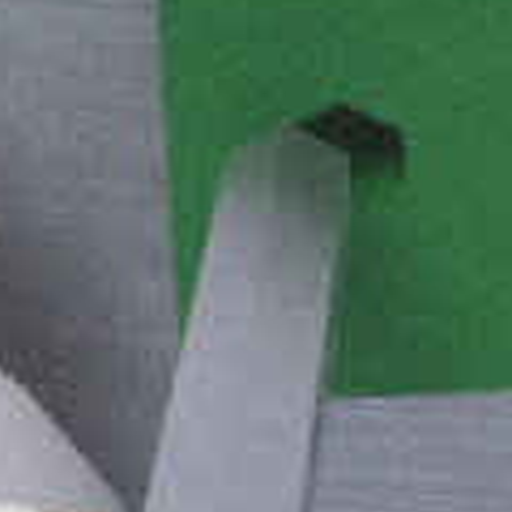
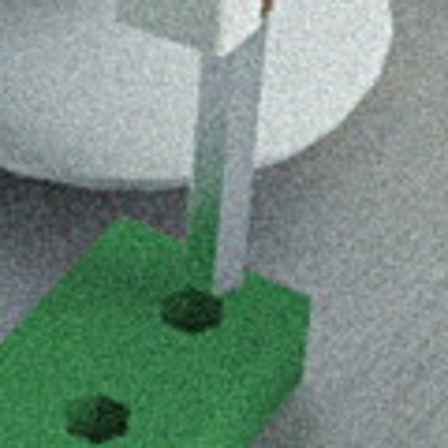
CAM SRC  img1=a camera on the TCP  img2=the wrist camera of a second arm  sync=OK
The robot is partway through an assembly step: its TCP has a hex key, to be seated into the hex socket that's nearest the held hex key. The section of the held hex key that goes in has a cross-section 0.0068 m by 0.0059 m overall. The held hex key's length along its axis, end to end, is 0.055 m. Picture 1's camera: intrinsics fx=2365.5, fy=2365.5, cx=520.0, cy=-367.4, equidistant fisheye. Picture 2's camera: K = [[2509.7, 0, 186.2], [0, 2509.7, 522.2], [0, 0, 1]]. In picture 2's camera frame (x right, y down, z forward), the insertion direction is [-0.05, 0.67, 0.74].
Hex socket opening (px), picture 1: (341, 166)
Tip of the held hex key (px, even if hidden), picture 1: (290, 180)
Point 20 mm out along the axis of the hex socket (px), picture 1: (355, 374)
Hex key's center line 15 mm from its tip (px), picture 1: (260, 346)
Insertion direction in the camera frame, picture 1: [-0.10, -0.23, 0.97]
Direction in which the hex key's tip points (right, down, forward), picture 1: [0.00, -0.27, 0.96]
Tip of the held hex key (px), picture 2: (211, 279)
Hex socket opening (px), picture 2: (191, 311)
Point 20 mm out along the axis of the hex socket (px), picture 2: (202, 158)
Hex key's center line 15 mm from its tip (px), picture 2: (223, 155)
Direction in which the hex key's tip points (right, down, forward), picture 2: [-0.07, 0.74, 0.67]
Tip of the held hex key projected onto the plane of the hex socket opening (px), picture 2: (210, 299)
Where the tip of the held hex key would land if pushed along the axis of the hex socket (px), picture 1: (290, 155)
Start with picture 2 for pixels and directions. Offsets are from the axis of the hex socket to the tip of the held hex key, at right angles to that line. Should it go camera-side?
Yes.
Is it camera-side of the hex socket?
No.
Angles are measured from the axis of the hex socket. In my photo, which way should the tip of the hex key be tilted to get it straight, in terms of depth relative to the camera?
Away from the camera
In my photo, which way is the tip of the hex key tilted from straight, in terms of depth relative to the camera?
Toward the camera
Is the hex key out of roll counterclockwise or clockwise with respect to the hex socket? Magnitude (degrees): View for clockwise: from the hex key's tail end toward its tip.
0°
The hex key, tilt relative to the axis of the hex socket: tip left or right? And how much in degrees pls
1° left
